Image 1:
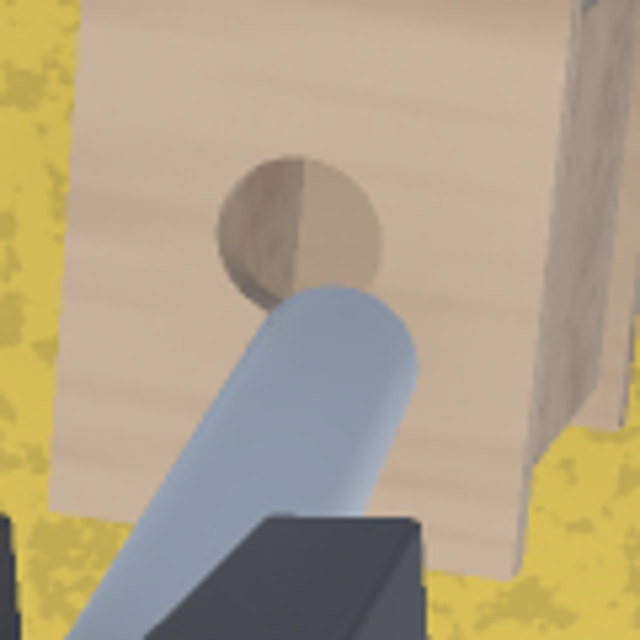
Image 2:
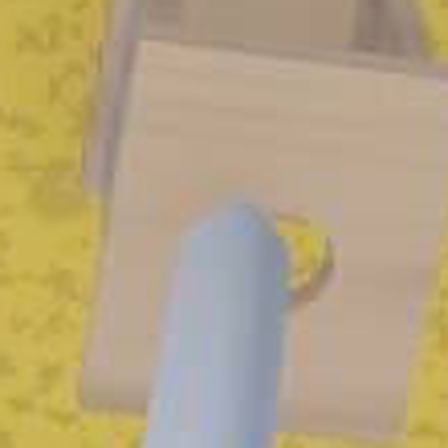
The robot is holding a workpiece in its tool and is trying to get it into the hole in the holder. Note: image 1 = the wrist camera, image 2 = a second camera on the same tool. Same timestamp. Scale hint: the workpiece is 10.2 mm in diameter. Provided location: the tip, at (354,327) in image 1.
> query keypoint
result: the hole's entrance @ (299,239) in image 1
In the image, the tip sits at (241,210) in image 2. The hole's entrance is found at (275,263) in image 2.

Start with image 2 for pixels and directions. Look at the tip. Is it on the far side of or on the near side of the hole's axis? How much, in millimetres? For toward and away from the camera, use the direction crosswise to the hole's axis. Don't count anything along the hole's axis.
Near side, 6 mm
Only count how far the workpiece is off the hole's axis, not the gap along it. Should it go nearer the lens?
No
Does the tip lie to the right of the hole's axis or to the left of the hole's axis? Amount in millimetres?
Left, 3 mm
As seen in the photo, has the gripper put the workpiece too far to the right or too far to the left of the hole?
It has put it too far to the left.
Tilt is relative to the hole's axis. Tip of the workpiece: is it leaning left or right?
Right.
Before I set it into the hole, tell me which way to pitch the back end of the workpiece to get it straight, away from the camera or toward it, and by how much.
Away from the camera by 3°
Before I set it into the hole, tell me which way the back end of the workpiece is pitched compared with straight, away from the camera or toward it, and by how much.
Toward the camera by 3°
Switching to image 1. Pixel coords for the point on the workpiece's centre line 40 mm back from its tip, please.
(256,516)
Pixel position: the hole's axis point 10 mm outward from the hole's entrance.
(254,272)
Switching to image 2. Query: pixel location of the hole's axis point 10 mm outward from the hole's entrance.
(283,324)
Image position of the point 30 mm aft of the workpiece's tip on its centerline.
(215,396)
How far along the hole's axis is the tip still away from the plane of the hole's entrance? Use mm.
0 mm
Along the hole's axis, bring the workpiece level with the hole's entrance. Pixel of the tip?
(241,209)
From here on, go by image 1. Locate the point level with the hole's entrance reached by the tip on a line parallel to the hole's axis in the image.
(355,326)
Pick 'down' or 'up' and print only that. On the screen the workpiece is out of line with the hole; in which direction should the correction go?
up
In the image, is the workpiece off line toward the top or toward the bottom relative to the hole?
Toward the bottom
